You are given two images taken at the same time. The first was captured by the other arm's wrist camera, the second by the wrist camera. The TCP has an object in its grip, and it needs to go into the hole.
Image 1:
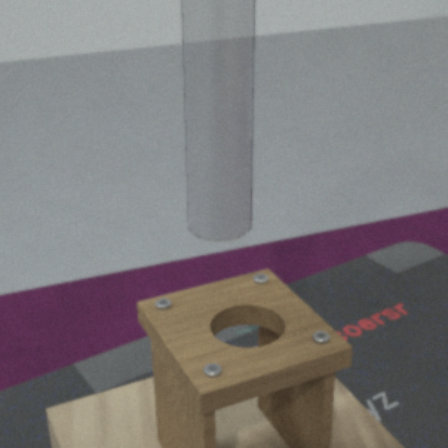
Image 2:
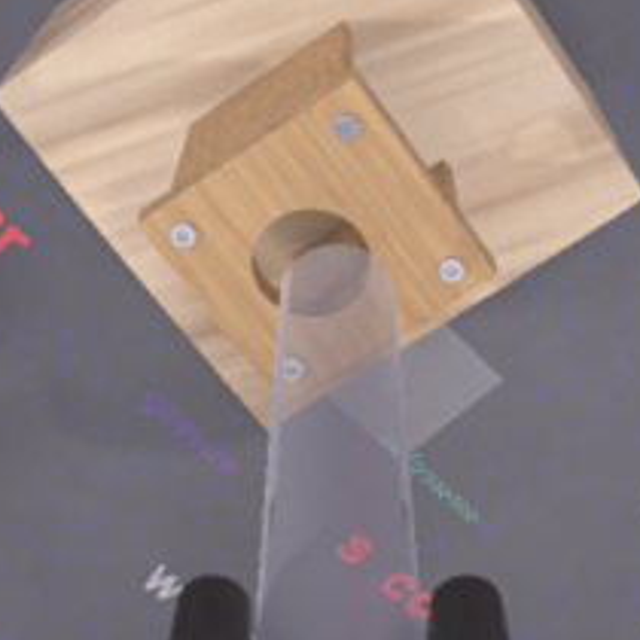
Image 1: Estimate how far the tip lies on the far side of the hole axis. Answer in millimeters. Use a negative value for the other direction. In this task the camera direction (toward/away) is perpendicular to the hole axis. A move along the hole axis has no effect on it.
5

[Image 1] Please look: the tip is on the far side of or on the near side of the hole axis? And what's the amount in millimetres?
5 mm to the far side
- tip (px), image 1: [219, 228]
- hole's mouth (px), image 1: [247, 325]
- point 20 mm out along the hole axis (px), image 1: [247, 256]
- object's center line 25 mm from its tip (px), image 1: [219, 130]
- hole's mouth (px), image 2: [311, 263]
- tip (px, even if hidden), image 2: [337, 291]
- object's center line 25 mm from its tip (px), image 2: [337, 383]
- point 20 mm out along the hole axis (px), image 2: [308, 322]
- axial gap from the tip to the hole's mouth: 25 mm
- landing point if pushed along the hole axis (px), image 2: [337, 220]
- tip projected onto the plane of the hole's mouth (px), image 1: [221, 313]
